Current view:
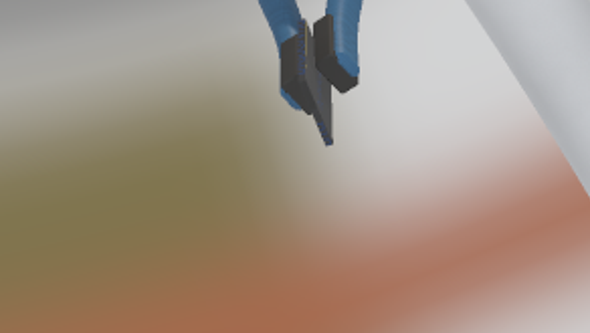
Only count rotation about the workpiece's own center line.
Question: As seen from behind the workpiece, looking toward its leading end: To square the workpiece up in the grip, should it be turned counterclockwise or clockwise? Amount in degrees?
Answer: clockwise, 18.1 deg
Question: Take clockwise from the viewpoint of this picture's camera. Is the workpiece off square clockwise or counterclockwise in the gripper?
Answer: clockwise
